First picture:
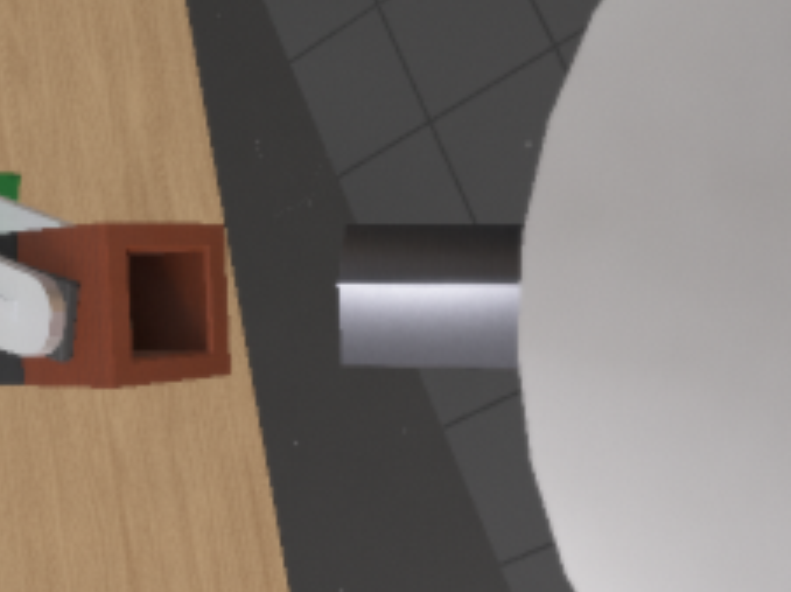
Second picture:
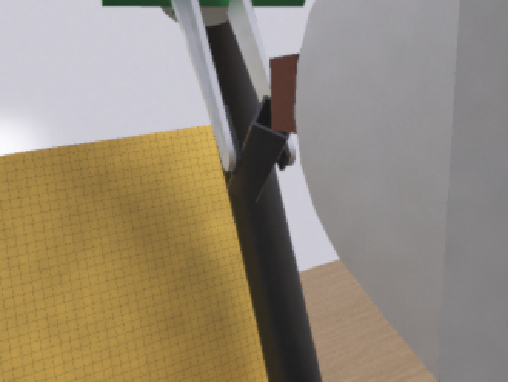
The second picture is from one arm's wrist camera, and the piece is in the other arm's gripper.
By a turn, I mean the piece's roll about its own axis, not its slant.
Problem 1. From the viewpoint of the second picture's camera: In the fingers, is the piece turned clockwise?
Yes
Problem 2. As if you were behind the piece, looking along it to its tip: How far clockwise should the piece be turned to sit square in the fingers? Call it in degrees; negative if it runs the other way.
+33
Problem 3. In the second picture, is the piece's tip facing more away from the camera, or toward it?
Toward
